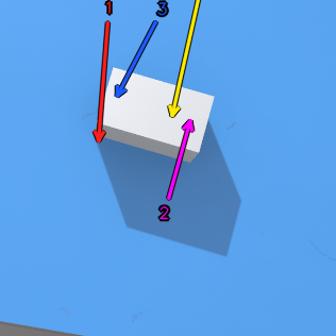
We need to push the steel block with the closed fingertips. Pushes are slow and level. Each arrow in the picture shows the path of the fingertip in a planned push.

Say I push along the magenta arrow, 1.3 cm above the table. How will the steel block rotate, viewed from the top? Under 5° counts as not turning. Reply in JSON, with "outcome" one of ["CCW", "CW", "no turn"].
{"outcome": "CCW"}
